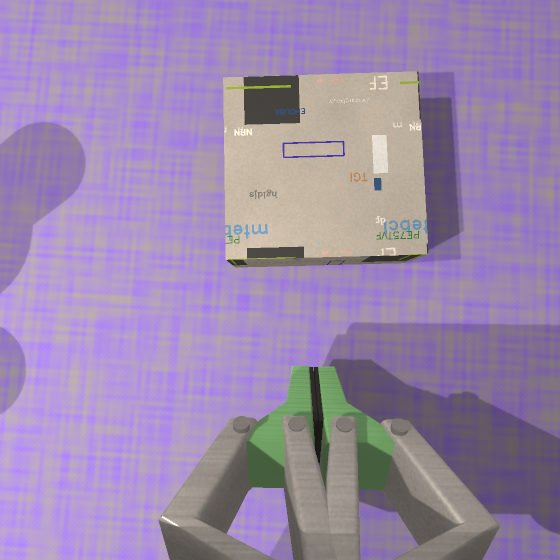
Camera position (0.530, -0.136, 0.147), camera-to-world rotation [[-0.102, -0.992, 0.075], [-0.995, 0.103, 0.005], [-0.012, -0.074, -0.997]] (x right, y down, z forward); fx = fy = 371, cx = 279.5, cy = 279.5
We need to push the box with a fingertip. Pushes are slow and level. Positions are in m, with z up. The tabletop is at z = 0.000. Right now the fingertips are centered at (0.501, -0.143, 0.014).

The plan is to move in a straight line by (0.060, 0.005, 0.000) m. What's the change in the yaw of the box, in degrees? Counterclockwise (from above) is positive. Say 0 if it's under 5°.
-13

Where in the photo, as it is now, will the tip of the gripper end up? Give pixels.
(280, 222)

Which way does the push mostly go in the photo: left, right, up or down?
up

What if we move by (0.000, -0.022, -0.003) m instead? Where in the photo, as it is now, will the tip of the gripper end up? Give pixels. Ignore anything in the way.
(372, 380)

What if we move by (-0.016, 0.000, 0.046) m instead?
(335, 504)

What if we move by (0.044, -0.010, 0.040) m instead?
(343, 241)

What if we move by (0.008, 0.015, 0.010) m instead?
(265, 374)

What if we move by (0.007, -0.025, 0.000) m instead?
(380, 362)

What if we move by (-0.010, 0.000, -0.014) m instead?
(312, 408)
